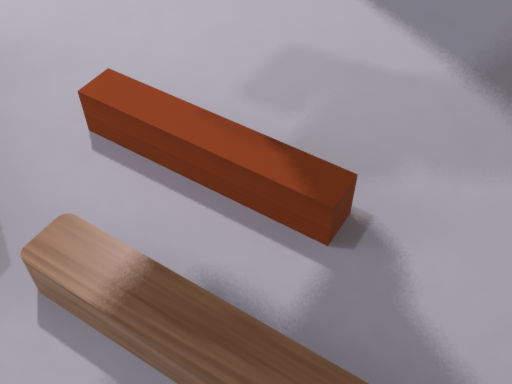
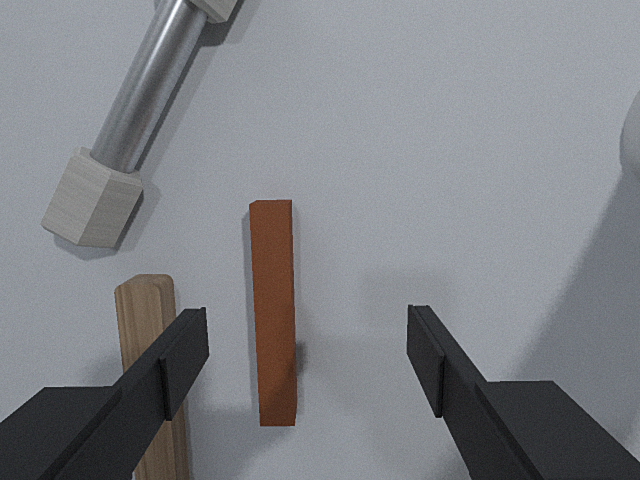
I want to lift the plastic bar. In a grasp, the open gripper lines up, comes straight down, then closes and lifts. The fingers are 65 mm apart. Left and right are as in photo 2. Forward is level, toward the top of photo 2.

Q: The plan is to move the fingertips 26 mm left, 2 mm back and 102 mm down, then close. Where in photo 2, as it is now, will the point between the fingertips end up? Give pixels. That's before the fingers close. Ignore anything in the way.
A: (269, 260)

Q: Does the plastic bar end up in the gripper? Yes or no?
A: No

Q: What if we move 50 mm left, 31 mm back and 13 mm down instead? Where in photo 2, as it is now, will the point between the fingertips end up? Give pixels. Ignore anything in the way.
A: (176, 391)

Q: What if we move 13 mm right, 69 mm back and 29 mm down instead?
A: (339, 451)

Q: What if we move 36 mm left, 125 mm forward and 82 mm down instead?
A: (236, 9)

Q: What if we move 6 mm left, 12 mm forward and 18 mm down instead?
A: (292, 279)

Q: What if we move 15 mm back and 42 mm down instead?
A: (310, 322)

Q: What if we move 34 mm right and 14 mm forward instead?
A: (414, 290)

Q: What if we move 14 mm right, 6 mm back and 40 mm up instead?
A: (362, 428)
